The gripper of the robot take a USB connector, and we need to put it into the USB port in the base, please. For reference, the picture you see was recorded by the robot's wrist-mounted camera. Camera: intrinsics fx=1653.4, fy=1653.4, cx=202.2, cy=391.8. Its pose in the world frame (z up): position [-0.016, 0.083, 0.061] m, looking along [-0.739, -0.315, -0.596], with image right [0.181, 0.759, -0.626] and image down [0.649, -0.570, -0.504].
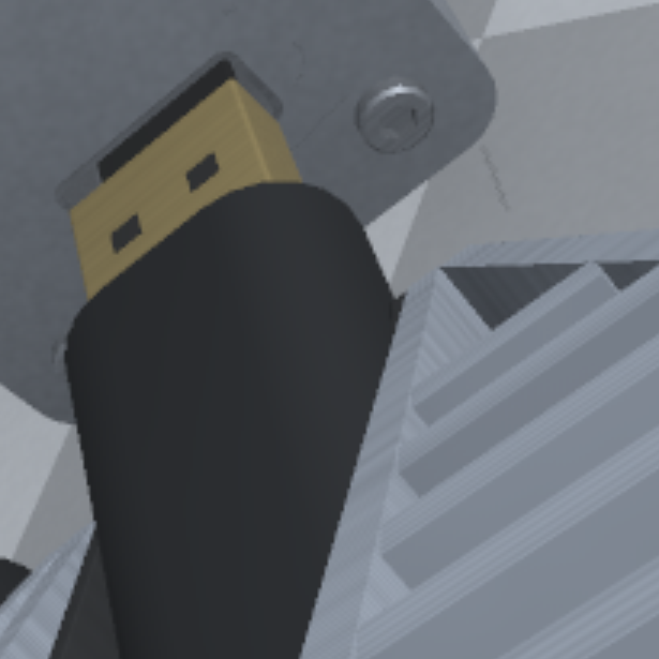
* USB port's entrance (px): (167,151)
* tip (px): (173,168)
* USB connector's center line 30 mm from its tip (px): (292,562)
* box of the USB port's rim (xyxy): [59, 56, 277, 240]
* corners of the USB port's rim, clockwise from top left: (59,193), (225,56), (277,109), (114,240)
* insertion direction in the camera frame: [-0.18, -0.65, 0.74]
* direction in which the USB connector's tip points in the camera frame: [-0.18, -0.65, 0.74]
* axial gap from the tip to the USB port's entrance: 1.7 mm
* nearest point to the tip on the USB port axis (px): (173,168)
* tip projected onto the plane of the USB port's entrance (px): (168,151)
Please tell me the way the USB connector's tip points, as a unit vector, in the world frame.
[-1.00, 0.00, 0.00]
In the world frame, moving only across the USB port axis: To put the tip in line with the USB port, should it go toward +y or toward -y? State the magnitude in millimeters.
0.0 mm
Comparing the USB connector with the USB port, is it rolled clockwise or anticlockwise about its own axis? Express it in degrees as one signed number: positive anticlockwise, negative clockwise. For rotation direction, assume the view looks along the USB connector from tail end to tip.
0
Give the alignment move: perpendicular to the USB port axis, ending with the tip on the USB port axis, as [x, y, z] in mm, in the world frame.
[0.0, 0.0, 0.0]
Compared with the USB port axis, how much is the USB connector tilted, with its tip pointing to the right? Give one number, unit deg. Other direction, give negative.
0
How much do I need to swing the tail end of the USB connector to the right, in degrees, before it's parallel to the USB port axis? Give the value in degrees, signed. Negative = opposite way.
0
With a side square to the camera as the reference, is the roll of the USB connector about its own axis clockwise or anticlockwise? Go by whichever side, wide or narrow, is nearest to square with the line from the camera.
anticlockwise
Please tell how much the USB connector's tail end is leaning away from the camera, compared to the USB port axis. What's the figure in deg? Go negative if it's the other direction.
0
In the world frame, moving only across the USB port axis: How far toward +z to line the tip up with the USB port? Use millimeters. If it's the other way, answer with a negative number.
0.0
